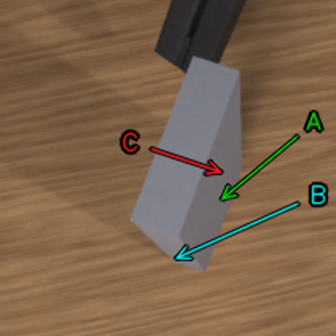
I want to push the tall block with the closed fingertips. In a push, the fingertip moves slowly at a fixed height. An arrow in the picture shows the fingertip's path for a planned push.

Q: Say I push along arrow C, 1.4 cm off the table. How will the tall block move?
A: It slides, and turns clockwise by about 40° (seen from above).
